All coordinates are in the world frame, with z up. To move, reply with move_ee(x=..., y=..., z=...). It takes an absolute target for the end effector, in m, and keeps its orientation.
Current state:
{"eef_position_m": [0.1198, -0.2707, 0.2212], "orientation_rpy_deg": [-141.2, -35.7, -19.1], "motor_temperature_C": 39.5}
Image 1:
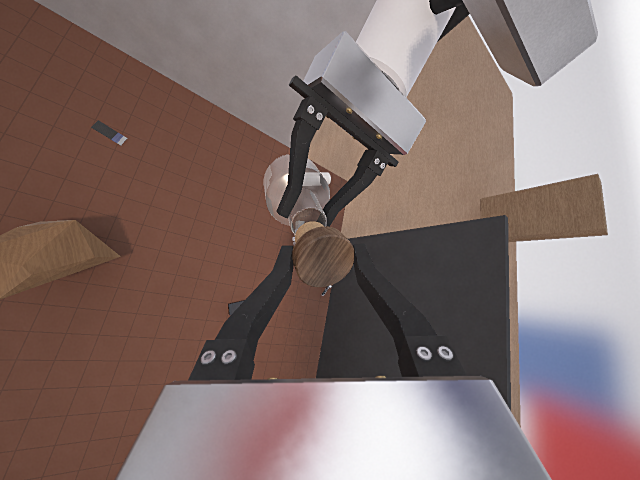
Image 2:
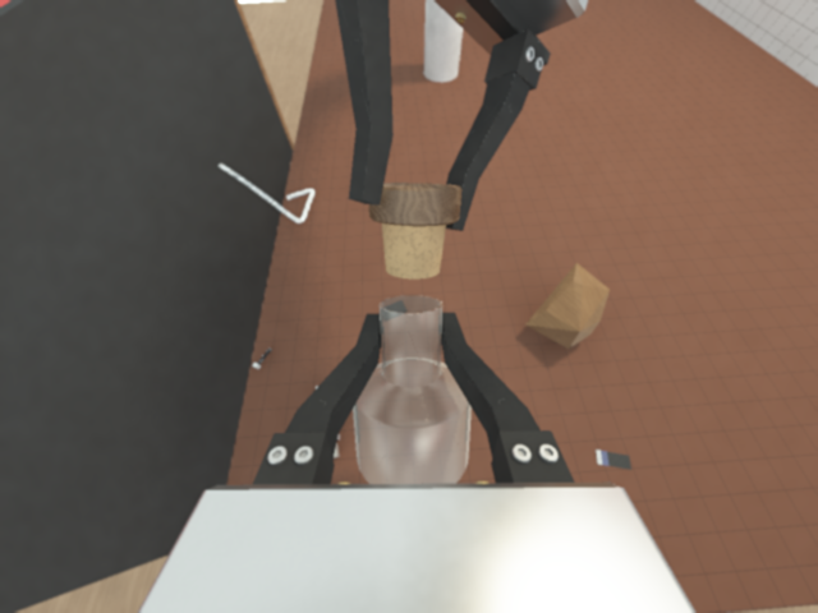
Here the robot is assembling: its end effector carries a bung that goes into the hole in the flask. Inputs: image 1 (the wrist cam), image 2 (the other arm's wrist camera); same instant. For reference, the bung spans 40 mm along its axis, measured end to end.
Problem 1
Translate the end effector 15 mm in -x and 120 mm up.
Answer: move_ee(x=0.1048, y=-0.2707, z=0.3412)
